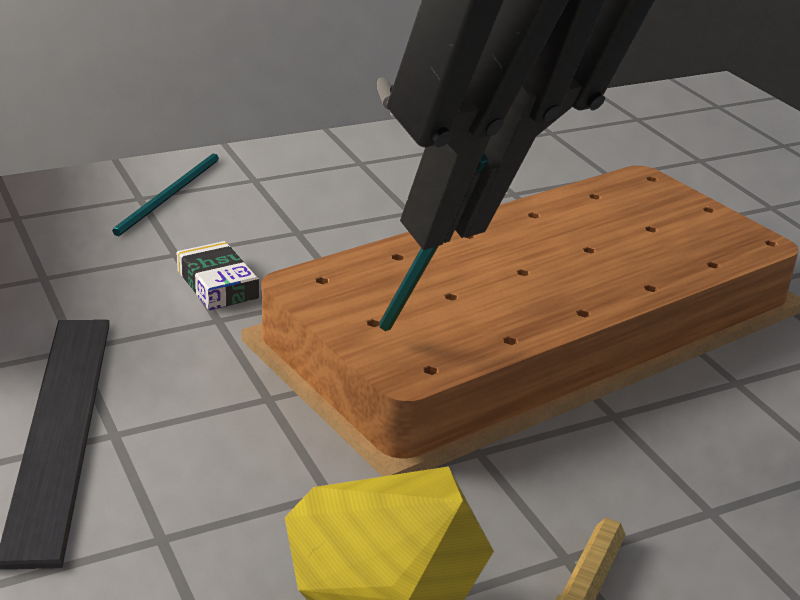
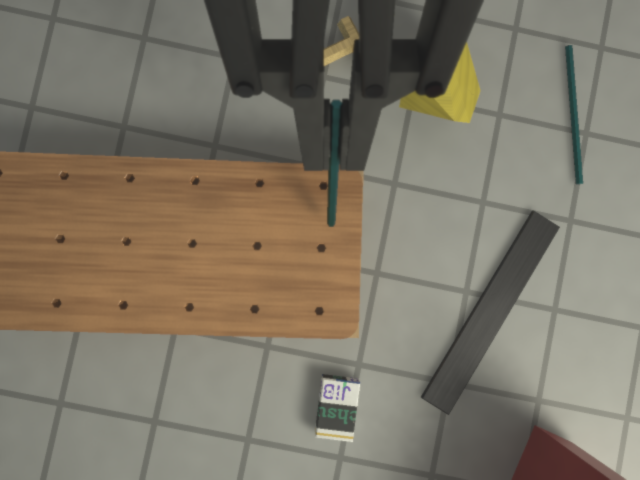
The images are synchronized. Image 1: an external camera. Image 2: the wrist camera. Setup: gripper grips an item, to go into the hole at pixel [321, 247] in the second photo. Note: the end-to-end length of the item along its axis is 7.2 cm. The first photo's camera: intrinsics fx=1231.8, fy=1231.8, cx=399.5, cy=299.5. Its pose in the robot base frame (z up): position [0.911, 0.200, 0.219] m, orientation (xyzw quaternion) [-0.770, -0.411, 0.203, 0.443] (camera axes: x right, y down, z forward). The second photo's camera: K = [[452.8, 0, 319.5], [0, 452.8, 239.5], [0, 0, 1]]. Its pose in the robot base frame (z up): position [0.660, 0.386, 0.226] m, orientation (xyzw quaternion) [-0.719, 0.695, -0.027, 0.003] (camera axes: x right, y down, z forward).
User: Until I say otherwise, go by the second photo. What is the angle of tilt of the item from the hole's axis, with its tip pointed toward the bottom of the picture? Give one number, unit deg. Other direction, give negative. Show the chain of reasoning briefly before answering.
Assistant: Tip at [331, 223]
50 mm back along its center line: [334, 150]
If it were straight, that would be at [340, 211]
The difference has a component of 64.2 px toward the top of the picture
At about 2.99 px/mm, that's 64.2 / 2.99 = 21.5 mm
Its back end leans asin(21.5 / 50) = 25° that way, so its tip points toward the bottom of the picture
=> 25

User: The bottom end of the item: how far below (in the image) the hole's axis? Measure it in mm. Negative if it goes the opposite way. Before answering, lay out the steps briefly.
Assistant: Tip at [331, 223], hole at [321, 247]
Gap along the axis ≈ 5.9 mm
Pushed straight in, it lands at [330, 224]
Its miss has a component of 23.1 px toward the top of the picture
Scale that way ≈ 2.23 px/mm
Offset = 23.1 / 2.23 = 10.4 mm
=> -10.4

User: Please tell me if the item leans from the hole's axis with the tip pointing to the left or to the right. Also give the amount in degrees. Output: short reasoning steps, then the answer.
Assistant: Tip at [331, 223]
50 mm back along its center line: [334, 150]
If it were straight, that would be at [340, 211]
The difference has a component of 4.6 px to the left
At about 3.0 px/mm, that's 4.6 / 3.0 = 1.5 mm
Its back end leans asin(1.5 / 50) = 2° that way, so its tip points to the right
=> 2 degrees right

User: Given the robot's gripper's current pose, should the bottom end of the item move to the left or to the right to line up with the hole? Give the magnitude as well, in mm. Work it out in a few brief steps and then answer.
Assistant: Tip at [331, 223], hole at [321, 247]
Gap along the axis ≈ 5.9 mm
Pushed straight in, it lands at [330, 224]
Its miss has a component of 9.2 px to the right
Scale that way ≈ 2.23 px/mm
Offset = 9.2 / 2.23 = 4.1 mm
=> 4.1 mm left
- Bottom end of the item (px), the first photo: [384, 326]
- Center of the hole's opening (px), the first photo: [373, 322]
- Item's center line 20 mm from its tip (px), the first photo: [408, 284]
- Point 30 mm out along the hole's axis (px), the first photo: [378, 232]
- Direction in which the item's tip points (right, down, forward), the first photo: [-0.33, 0.58, 0.74]
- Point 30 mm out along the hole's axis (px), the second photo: [324, 245]
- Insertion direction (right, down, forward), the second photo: [-0.03, 0.04, 1.00]
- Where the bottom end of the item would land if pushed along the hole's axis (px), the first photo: [383, 343]
